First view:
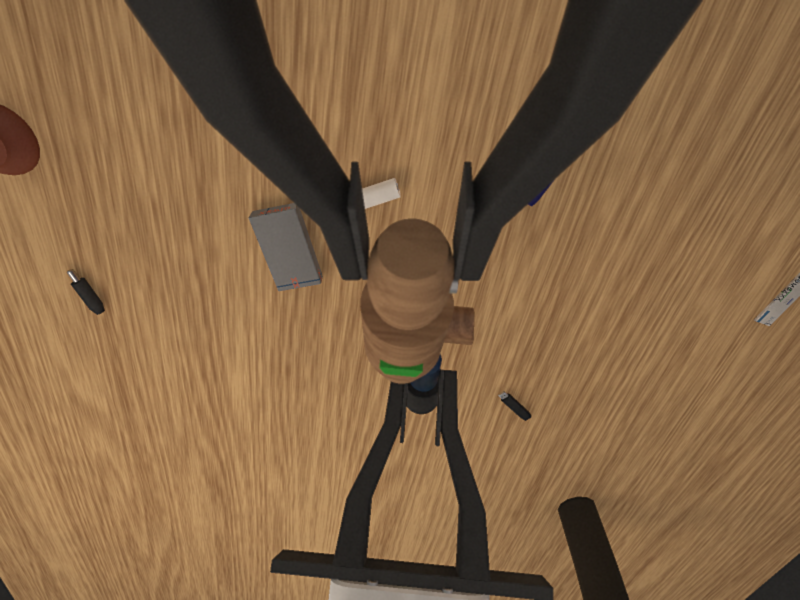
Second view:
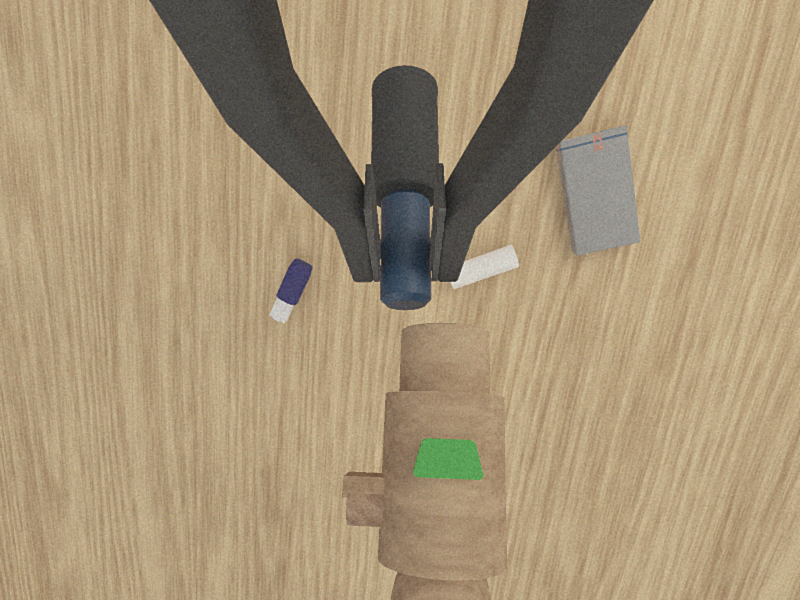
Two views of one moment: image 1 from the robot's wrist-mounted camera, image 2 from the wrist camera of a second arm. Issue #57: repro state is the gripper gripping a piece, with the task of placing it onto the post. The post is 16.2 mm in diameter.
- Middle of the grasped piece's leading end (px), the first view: (401,357)
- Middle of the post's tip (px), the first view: (425,358)
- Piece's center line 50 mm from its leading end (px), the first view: (405,316)
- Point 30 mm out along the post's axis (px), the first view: (428,337)
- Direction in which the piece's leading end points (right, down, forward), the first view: [-0.03, 0.42, 0.91]
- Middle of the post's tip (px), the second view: (405,305)
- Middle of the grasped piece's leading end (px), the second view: (445,331)
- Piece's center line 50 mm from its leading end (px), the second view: (442,511)
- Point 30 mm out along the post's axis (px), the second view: (406,403)
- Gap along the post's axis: 9.1 mm
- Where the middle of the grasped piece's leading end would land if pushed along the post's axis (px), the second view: (444,302)
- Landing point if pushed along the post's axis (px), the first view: (401,362)
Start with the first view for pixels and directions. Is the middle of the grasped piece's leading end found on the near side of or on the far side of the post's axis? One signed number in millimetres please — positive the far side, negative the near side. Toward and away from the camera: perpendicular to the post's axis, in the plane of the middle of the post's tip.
-3.1
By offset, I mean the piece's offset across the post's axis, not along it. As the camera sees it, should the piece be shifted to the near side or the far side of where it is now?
the far side
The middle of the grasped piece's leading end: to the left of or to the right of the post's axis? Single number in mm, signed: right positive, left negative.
-11.9
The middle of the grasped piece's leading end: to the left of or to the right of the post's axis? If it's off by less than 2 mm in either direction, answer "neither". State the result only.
Left
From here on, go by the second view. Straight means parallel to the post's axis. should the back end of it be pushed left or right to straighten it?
right
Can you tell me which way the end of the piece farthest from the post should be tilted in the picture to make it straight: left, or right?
Right
